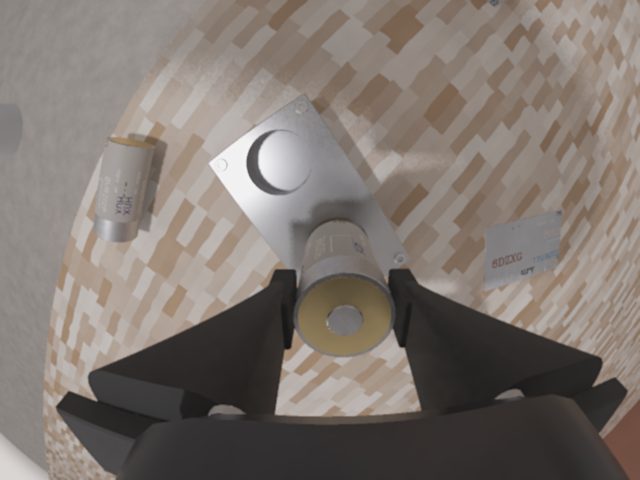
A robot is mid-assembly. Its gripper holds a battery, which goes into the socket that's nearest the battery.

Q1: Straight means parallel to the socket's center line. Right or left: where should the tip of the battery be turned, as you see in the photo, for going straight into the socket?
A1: left

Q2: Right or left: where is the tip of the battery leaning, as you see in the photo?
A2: right
